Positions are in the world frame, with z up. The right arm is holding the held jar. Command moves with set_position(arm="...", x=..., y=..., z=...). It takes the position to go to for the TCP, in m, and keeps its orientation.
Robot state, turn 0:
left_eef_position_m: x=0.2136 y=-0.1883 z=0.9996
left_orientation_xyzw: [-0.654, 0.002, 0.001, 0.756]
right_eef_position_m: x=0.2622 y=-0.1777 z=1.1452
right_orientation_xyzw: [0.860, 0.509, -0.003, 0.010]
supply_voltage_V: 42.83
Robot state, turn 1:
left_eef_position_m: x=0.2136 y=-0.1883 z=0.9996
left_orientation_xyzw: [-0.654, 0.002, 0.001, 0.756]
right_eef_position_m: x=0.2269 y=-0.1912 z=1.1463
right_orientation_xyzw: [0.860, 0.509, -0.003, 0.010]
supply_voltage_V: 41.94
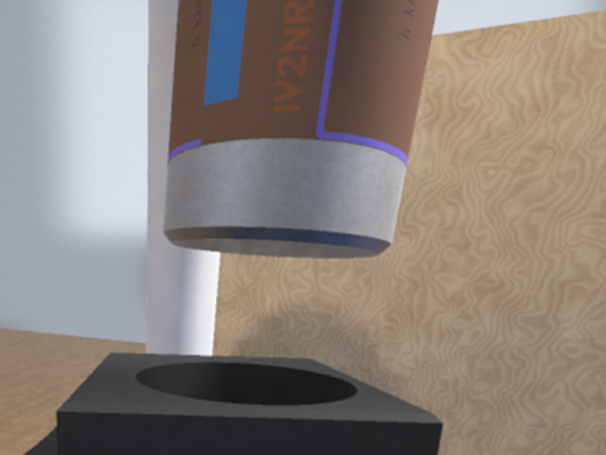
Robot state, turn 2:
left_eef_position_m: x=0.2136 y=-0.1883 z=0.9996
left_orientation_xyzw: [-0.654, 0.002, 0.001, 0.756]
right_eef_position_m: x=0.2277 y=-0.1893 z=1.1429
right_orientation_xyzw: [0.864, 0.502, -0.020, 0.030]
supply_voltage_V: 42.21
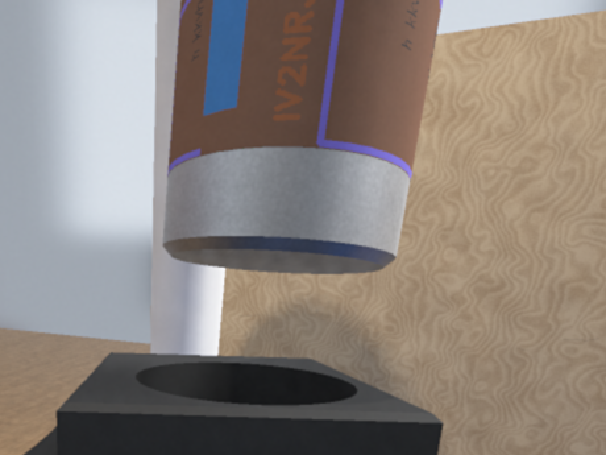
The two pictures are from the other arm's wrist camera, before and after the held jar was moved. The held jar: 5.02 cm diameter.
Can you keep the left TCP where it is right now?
set_position(arm="left", x=0.2136, y=-0.1883, z=0.9996)
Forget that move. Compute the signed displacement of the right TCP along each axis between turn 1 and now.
x=0.0008 y=0.0019 z=-0.0034
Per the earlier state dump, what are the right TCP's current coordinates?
x=0.2277 y=-0.1893 z=1.1429
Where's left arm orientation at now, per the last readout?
[-0.654, 0.002, 0.001, 0.756]
